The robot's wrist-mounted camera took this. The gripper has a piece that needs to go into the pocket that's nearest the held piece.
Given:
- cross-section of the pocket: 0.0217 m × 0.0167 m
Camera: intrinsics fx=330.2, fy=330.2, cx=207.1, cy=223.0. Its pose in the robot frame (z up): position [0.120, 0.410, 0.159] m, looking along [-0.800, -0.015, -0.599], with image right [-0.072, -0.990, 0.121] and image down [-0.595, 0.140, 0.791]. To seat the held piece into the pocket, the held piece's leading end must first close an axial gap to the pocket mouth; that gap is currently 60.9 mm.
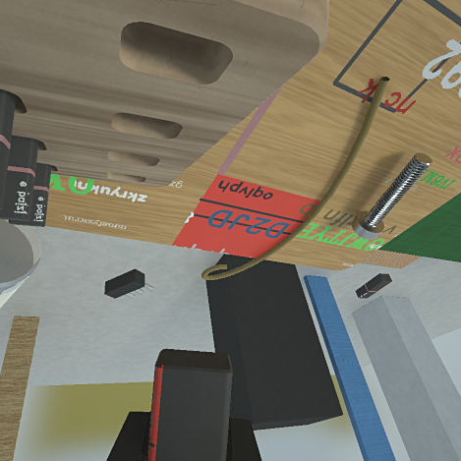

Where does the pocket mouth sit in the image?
(175, 57)

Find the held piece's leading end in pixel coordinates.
(194, 358)

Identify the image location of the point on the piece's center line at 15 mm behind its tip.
(188, 432)

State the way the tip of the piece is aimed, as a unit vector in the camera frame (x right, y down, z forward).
[0.08, -1.00, 0.05]

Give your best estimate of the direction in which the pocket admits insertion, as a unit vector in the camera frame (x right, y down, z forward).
[0.06, -0.99, 0.09]

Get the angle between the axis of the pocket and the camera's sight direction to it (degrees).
59

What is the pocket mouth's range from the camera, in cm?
7.5 cm

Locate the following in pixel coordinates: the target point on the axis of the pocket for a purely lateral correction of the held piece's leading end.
(151, 367)

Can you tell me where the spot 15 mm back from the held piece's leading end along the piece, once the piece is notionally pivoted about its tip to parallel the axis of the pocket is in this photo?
(189, 434)

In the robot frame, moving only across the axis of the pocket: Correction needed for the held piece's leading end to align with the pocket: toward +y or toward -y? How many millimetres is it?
8 mm +y

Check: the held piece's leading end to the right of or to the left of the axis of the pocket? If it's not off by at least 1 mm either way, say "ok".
right

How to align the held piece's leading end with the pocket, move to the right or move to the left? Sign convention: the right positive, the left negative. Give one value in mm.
-8

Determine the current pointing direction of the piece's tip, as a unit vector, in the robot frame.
[0.55, -0.22, -0.81]

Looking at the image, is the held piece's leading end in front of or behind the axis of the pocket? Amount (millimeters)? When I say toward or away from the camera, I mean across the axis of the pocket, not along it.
6 mm behind

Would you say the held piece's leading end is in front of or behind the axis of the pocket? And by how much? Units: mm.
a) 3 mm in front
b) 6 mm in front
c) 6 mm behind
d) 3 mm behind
c

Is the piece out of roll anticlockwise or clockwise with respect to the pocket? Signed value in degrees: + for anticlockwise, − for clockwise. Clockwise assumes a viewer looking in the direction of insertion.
18

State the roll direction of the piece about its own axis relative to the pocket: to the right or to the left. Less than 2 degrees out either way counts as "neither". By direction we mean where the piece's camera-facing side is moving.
left

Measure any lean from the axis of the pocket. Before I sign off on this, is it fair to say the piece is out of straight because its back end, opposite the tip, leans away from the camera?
Yes

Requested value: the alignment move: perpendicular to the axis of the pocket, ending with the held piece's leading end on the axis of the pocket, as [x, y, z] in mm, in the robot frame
[6.8, 7.7, 2.3]

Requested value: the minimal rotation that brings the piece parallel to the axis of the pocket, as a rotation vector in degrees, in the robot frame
[1, 3, 0]

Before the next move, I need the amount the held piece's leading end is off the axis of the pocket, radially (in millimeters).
11
